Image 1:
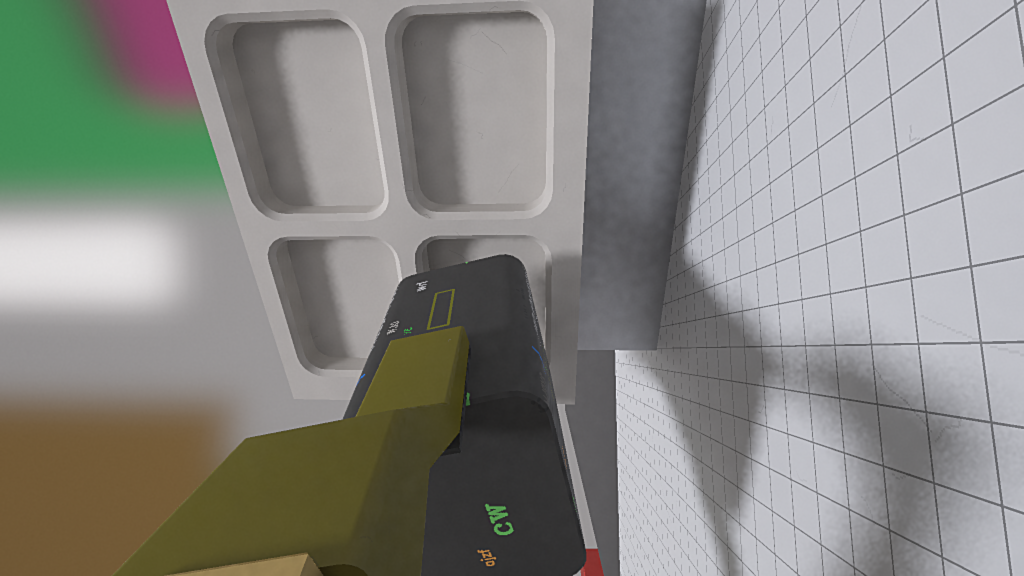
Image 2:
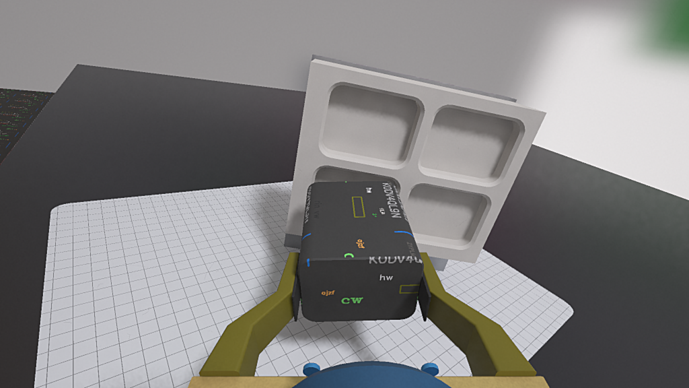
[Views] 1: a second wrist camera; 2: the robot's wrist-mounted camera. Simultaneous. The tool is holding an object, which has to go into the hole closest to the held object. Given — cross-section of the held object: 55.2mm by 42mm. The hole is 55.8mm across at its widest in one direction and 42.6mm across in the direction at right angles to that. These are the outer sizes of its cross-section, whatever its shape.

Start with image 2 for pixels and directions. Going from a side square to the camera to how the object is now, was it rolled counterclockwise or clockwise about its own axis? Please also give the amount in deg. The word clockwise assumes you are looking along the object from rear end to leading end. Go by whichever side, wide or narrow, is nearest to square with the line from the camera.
Clockwise, 6.1°
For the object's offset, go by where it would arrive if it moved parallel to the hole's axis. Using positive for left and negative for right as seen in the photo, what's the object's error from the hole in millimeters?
+1.1 mm
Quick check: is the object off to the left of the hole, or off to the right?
It's off to the left.
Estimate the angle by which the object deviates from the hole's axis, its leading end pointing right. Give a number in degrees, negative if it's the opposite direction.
-0.3
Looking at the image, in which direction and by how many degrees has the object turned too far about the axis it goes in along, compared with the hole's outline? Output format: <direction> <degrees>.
counterclockwise 11.4
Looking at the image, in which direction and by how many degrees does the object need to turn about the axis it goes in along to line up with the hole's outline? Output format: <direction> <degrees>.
clockwise 11.4
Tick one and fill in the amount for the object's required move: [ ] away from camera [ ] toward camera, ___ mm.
Away from camera, 1.9 mm
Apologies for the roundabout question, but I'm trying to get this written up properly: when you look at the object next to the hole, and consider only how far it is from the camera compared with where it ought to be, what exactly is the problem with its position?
It's too close to the camera
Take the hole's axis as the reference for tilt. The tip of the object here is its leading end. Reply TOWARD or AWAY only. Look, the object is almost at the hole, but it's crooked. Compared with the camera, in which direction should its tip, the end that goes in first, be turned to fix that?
AWAY
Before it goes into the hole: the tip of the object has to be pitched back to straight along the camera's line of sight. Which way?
Away from the lens
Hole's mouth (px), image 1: [485, 313]
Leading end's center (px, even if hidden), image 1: [477, 337]
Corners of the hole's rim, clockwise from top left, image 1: [417, 241], [546, 240], [545, 376], [435, 374]
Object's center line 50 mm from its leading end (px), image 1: [473, 449]
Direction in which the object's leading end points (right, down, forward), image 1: [-0.03, -0.43, 0.90]
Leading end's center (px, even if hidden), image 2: [351, 209]
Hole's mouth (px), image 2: [352, 202]
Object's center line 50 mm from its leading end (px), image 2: [357, 265]
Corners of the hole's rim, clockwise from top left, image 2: [317, 166], [400, 181], [383, 235], [307, 222]
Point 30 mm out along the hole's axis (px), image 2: [354, 225]
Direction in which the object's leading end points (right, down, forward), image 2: [-0.03, -0.52, 0.85]
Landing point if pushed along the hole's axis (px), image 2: [350, 200]
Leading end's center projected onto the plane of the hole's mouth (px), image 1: [482, 317]
